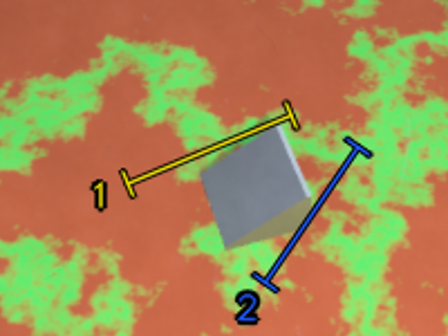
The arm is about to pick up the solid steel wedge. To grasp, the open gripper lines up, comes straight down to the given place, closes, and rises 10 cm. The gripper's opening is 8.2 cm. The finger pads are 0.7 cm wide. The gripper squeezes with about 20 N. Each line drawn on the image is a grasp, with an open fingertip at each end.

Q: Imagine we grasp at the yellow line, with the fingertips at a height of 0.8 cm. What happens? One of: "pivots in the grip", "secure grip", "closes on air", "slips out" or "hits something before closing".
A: closes on air
